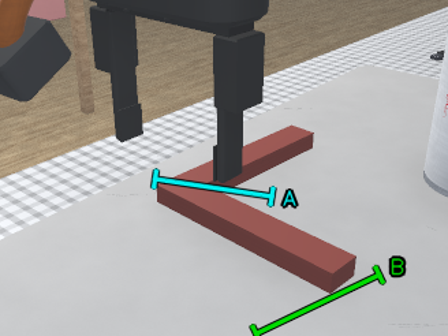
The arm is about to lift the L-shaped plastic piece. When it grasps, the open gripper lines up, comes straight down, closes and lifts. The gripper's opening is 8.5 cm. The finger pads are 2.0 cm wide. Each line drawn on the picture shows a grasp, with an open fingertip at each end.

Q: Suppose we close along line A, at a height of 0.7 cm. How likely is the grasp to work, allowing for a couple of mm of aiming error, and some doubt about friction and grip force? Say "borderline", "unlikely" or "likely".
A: likely
